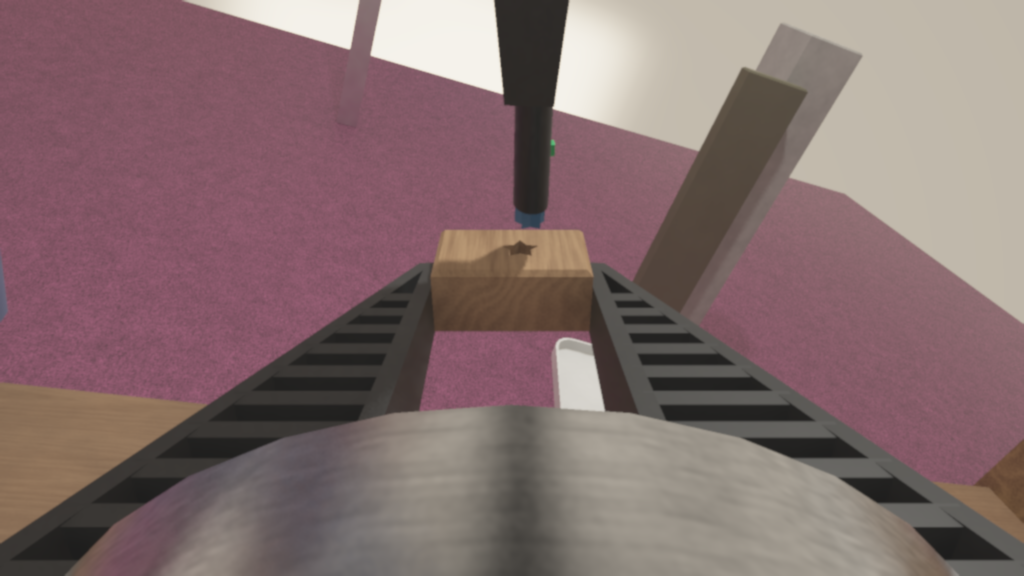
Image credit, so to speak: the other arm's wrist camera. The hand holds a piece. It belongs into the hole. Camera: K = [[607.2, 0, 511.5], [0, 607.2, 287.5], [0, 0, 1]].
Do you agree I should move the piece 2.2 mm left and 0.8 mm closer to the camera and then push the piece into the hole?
No. Turn the piece 2° clockwise, as seen from its back end. Then make that move, and push it straight in.

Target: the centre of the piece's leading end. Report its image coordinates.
(529, 223)

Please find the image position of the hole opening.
(520, 248)

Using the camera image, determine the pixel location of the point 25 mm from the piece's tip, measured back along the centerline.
(533, 117)

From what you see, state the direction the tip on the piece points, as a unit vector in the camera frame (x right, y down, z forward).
[-0.02, 0.86, 0.51]

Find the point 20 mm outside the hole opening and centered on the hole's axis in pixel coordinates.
(520, 168)

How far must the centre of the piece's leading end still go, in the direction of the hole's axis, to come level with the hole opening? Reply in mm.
6.1 mm

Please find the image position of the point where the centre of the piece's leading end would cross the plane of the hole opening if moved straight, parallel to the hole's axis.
(529, 247)
